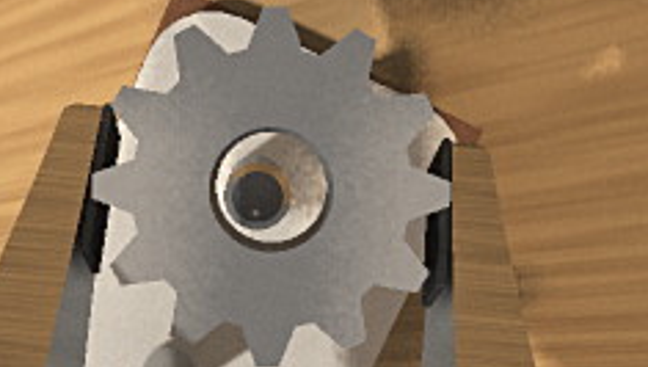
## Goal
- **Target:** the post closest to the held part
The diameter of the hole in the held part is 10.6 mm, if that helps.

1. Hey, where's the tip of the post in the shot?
x=257, y=197
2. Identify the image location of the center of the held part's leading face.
x=271, y=187
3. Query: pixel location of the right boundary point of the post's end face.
x=283, y=197
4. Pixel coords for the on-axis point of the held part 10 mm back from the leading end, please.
x=271, y=189
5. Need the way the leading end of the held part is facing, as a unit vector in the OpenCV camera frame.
[0.00, -0.10, 1.00]
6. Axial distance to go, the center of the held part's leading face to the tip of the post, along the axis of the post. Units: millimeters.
Unclear from nearly end-on: roughly 22 to 35 mm. A look from the side would settle it.
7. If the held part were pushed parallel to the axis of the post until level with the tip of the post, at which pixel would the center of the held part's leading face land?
x=266, y=173
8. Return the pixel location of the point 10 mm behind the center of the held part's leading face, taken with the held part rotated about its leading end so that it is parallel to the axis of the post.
x=274, y=194
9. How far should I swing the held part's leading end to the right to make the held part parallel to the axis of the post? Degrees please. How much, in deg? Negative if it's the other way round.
-1
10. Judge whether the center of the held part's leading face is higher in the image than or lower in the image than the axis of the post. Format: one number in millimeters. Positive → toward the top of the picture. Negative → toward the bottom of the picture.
3
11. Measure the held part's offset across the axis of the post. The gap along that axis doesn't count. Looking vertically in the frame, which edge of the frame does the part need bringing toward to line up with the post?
The bottom edge
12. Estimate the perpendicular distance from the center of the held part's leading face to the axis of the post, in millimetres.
3
